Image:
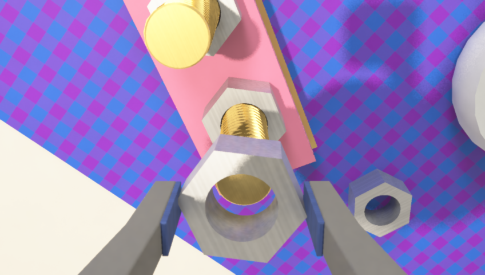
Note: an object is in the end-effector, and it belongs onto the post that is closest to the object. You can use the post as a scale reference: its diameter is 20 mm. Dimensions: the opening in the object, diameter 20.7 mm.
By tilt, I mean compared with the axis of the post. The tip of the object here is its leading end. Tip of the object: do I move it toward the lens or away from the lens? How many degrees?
Toward the lens, 7°
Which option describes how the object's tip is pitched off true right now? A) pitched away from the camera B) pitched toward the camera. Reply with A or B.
A
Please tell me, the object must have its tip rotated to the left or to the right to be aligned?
To the left.
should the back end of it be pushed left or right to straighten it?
right
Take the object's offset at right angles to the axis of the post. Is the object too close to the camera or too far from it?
Too close
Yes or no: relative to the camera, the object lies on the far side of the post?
No
